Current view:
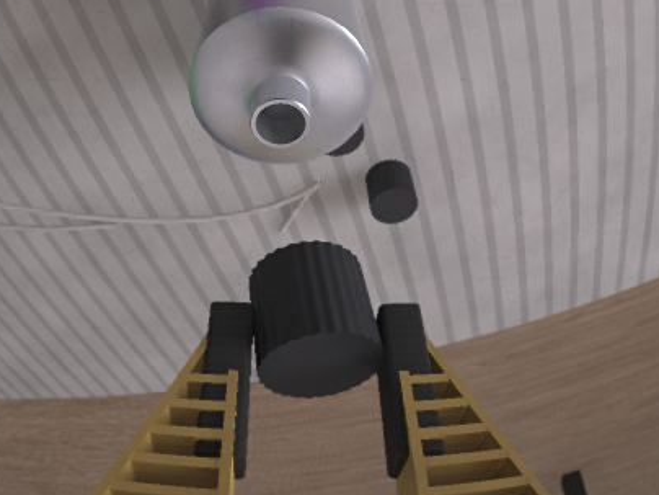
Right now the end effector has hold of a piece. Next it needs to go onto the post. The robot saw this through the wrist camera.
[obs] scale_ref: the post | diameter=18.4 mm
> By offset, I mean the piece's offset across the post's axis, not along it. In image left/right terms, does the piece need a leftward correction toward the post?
Yes
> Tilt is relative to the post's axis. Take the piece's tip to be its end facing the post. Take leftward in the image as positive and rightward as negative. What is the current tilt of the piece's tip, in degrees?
7°
